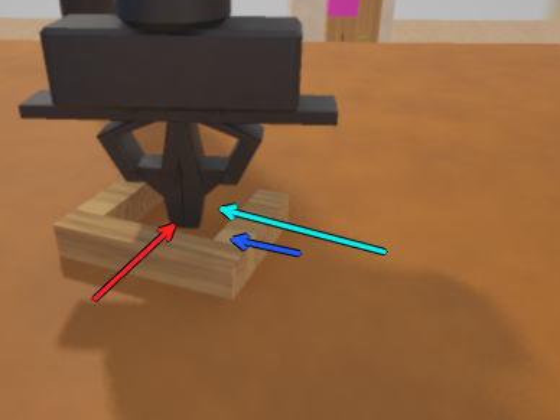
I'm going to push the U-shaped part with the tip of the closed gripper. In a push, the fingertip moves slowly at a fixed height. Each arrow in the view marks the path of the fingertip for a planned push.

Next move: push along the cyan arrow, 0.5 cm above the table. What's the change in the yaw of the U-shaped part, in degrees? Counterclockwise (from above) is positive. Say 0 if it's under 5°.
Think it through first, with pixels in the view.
The push goes from (384, 251) to (222, 209).
In the view, it goes mostly left.
The center of mass is at (169, 231). Projected to the push's height, it's at (170, 237).
The push's line passes above the center of mass.
Pushing left, above the center of mass, turns it counterclockwise.
Answer: 31
